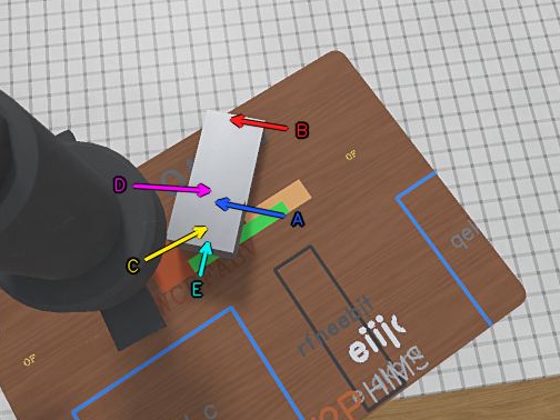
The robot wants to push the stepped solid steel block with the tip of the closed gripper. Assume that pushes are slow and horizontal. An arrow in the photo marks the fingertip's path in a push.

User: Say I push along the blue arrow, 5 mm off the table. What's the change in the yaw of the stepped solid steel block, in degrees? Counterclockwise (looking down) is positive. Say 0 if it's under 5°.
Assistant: 0
